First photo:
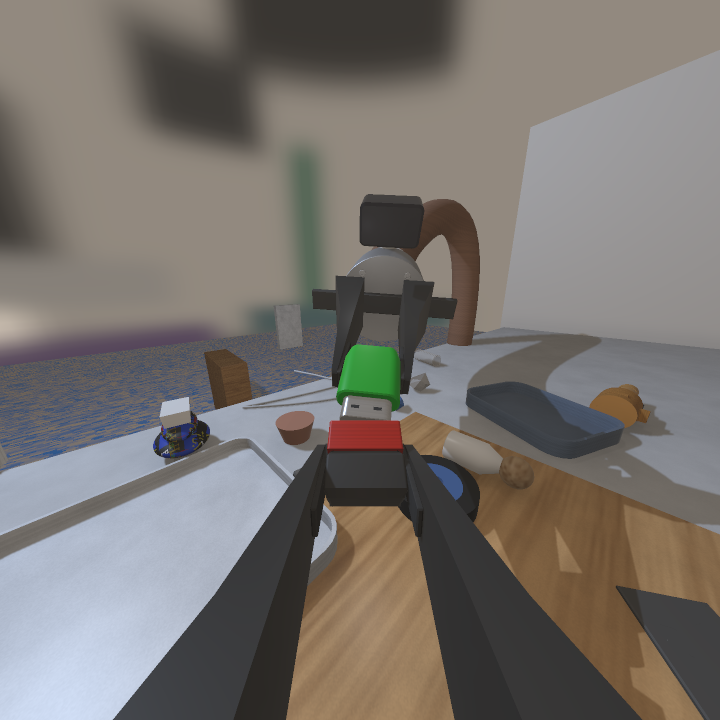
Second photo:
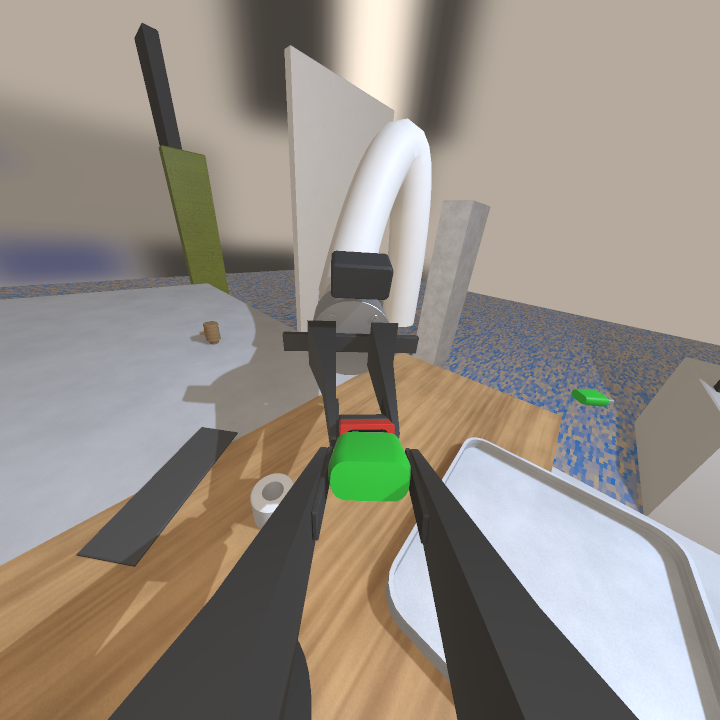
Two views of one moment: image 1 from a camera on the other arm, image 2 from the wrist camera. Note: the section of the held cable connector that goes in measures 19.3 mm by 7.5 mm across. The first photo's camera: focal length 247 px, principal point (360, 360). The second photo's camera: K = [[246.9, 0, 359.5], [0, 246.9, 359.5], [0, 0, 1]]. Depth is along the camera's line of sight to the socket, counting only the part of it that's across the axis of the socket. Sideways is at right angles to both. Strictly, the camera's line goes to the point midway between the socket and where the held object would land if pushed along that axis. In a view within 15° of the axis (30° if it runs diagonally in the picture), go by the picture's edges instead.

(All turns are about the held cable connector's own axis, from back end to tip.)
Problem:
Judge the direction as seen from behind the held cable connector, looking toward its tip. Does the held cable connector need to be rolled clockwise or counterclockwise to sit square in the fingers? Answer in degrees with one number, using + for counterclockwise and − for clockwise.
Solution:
0

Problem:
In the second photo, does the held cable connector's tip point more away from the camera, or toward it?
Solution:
away

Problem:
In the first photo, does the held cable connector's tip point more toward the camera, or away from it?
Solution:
toward
